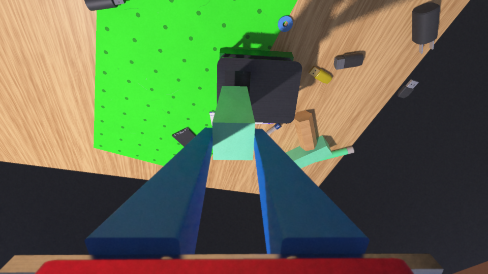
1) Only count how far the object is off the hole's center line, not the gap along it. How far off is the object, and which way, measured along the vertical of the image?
16 mm toward the bottom
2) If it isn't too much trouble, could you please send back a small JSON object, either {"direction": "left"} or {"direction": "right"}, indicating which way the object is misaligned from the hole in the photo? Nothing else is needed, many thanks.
{"direction": "left"}
